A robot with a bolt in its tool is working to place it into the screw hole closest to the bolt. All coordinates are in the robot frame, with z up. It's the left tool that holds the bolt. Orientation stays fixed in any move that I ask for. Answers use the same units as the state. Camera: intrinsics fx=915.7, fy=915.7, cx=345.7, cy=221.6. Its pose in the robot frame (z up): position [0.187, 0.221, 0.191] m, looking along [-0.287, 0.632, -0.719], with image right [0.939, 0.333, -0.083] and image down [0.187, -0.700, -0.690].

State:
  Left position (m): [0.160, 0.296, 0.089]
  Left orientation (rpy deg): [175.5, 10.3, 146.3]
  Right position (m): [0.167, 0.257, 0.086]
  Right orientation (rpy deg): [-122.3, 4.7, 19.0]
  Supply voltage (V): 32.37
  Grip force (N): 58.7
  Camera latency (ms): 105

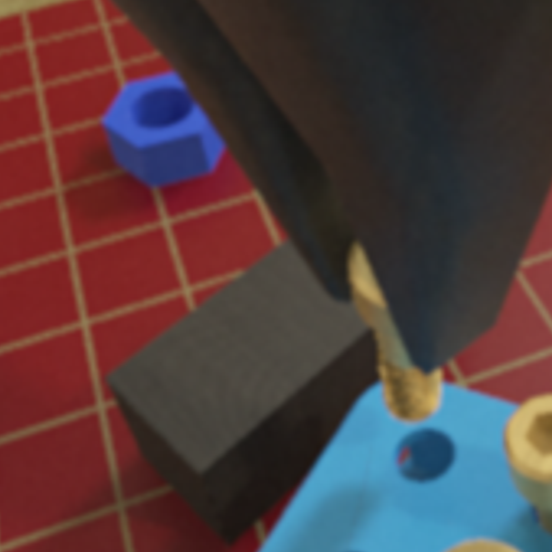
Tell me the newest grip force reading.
58.7 N
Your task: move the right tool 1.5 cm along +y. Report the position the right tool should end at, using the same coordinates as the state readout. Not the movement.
[0.167, 0.272, 0.086]
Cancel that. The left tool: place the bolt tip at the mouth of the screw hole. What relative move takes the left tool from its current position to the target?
[0.003, -0.004, -0.011]
